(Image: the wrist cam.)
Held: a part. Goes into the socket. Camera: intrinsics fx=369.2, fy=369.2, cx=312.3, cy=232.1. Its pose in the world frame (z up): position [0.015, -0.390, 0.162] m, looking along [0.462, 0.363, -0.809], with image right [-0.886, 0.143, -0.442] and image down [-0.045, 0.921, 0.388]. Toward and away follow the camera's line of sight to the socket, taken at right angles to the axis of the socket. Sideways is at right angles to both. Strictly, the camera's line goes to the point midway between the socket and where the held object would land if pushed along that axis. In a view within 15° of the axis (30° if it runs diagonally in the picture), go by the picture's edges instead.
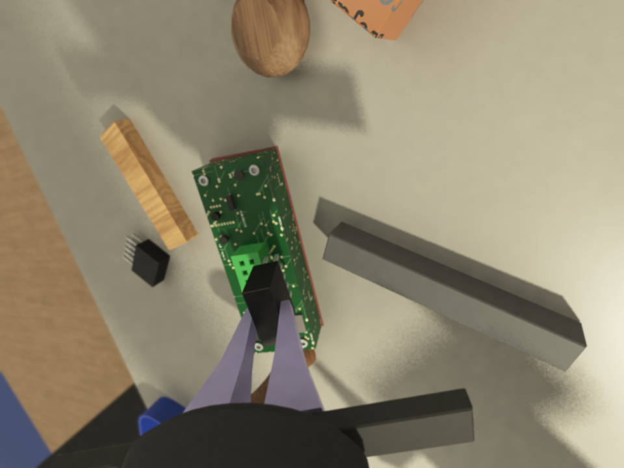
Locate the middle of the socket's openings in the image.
(252, 281)
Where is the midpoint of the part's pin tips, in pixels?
(278, 275)
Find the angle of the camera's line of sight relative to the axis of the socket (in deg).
35°
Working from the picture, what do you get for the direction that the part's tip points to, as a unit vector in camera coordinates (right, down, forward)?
[0.06, -0.40, 0.92]
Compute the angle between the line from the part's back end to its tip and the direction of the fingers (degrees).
11°
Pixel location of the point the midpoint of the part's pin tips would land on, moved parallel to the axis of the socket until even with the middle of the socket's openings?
(279, 274)
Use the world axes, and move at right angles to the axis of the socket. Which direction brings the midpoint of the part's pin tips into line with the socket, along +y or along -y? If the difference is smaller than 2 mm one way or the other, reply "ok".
+y
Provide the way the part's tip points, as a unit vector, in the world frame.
[0.39, -0.03, -0.92]
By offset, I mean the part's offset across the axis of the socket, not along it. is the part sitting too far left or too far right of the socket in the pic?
too far right
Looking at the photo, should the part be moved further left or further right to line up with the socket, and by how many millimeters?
Further left, 9 mm
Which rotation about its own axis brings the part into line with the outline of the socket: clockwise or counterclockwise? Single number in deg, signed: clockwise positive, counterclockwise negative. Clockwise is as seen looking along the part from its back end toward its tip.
2
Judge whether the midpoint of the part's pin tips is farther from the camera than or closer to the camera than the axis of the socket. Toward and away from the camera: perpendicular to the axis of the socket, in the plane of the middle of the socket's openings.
Closer
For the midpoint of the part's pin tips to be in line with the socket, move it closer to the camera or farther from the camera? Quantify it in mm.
Farther, 11 mm
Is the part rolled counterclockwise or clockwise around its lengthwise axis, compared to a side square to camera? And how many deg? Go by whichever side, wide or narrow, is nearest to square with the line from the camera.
Counterclockwise, 31°
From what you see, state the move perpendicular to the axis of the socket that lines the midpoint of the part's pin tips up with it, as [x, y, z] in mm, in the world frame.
[13.4, 3.4, 4.0]
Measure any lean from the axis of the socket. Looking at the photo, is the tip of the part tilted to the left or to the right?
To the left.
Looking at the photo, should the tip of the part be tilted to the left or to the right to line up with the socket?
To the right.
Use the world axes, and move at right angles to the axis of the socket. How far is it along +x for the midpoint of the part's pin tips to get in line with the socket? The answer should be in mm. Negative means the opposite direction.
13
